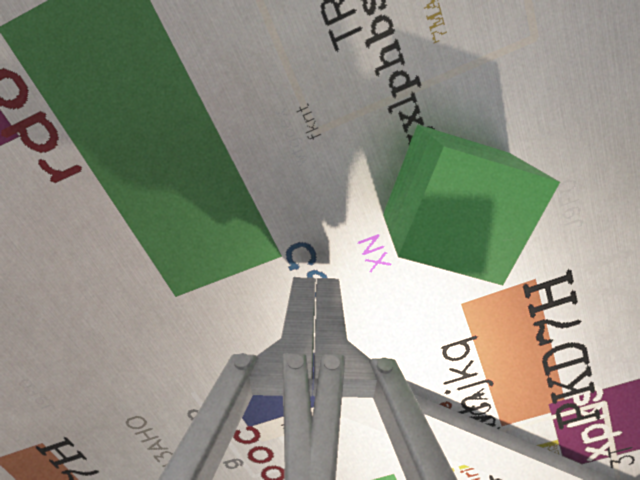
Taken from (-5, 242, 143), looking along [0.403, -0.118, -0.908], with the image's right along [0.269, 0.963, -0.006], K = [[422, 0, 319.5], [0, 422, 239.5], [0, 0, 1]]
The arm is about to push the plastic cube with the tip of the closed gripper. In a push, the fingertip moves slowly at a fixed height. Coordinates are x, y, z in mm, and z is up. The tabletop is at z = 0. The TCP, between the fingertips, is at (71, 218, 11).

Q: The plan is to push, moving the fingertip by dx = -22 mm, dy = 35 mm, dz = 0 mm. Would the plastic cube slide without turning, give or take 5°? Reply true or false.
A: false

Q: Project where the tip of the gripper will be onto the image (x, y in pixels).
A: (400, 207)

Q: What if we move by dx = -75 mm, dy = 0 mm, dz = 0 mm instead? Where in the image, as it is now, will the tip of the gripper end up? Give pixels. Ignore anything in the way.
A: (246, 74)

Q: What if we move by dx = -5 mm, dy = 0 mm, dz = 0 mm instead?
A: (312, 275)
